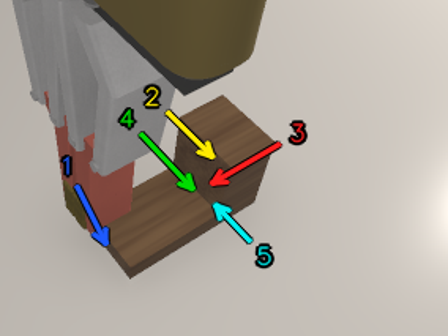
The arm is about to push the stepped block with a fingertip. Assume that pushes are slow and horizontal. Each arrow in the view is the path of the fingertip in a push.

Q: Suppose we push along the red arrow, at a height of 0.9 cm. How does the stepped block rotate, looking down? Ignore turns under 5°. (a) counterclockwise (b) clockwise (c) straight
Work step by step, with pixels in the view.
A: The push goes from (278, 144) to (212, 183).
In the view, it goes mostly left.
The center of mass is at (197, 180). Projected to the push's height, it's at (195, 191).
The push's line passes through the center of mass.
Pushing left, through the center of mass, slides it with almost no turn.
Answer: c
